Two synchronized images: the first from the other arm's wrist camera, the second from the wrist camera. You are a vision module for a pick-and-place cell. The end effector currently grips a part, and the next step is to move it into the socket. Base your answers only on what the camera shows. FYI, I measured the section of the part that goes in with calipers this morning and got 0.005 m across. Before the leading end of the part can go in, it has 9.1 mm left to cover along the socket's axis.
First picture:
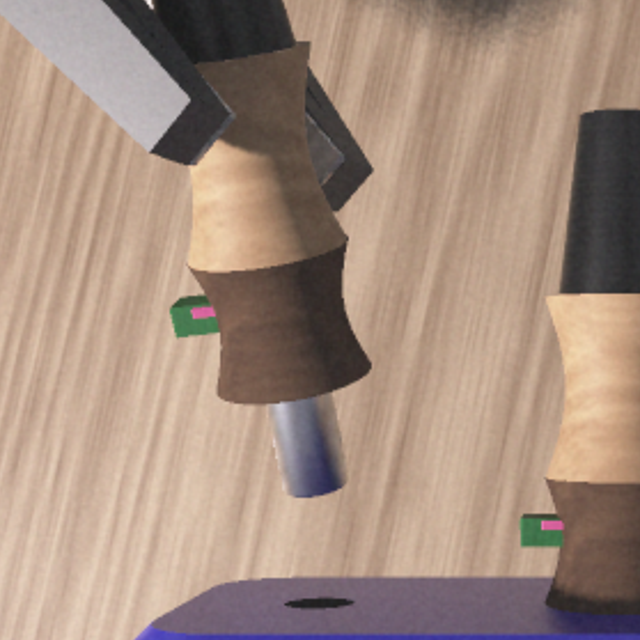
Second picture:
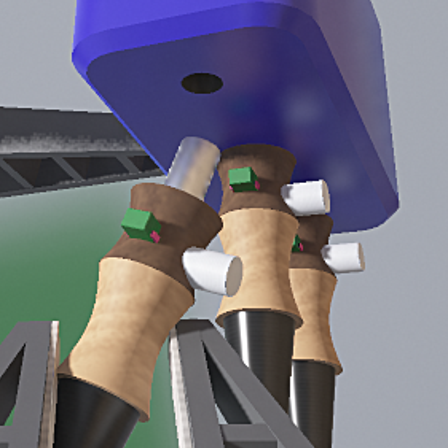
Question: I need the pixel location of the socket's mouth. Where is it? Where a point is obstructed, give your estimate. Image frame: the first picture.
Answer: [319, 603]

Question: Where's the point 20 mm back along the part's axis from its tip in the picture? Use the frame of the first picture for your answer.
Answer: [264, 229]

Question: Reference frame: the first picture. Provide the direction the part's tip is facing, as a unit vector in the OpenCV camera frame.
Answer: [0.12, 0.92, 0.37]

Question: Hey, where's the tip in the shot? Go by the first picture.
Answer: [316, 485]

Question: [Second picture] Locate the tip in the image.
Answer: [201, 147]

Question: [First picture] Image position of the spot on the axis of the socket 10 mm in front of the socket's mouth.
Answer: [317, 474]

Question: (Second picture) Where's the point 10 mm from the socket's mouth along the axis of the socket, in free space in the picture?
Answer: [201, 154]

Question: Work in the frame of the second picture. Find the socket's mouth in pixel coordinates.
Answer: [202, 83]

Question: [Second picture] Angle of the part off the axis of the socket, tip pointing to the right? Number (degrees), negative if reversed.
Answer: +19

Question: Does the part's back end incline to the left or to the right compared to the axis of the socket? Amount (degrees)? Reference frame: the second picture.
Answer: Left, 19°

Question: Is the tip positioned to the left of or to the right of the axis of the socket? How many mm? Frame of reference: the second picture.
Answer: 0.0 mm

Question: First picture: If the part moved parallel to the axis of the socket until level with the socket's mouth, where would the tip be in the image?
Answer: [318, 603]

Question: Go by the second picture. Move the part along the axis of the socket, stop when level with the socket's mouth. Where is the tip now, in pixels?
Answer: [202, 83]

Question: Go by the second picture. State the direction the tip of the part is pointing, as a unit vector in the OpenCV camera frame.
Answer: [0.40, -0.79, 0.47]

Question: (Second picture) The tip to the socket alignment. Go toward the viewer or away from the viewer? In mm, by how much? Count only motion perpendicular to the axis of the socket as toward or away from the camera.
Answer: Away, 0.1 mm

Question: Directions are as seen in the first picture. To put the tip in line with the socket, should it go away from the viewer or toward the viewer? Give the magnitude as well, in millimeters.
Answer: Toward, 0.1 mm
